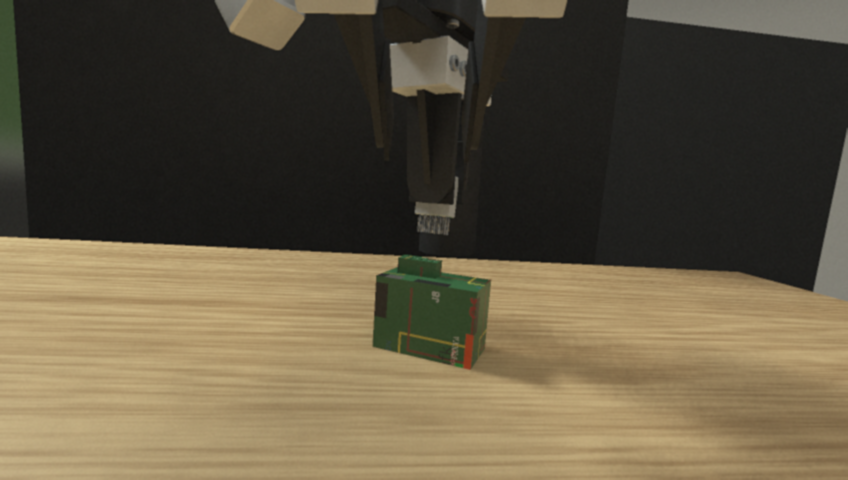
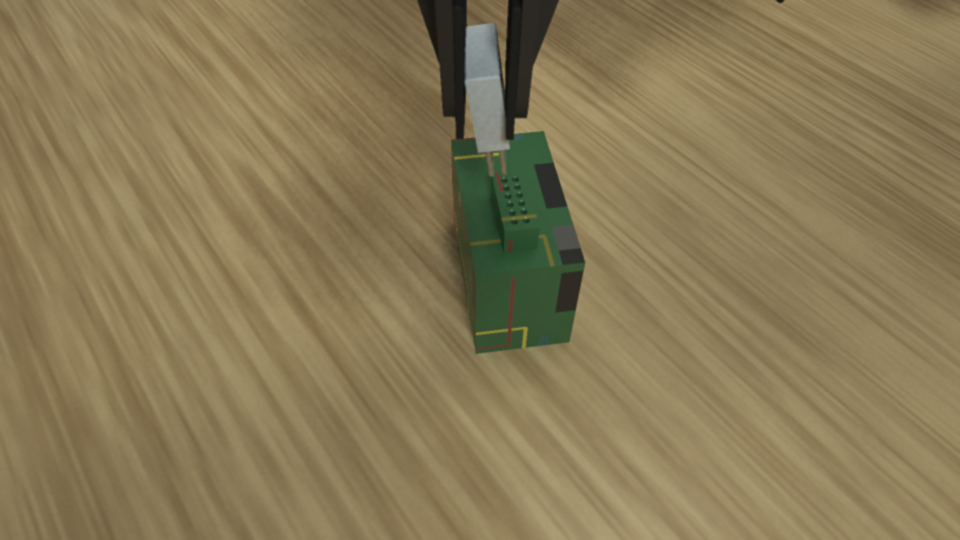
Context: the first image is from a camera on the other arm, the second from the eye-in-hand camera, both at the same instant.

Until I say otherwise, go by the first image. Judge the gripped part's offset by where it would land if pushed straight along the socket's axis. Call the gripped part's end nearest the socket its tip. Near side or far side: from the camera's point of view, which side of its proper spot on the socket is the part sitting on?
Far side
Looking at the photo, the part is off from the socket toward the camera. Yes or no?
No
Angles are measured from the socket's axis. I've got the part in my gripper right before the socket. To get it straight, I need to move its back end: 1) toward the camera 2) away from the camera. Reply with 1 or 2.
1
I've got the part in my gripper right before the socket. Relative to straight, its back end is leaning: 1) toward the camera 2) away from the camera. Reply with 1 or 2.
2
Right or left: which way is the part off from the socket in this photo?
It's off to the right.
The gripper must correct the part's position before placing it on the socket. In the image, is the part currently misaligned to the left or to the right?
To the right
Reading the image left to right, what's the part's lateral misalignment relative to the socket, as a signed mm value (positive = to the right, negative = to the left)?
+4.4 mm
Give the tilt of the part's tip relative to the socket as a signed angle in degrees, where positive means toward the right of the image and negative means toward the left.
-3°
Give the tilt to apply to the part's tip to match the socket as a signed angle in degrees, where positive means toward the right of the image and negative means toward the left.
+3°
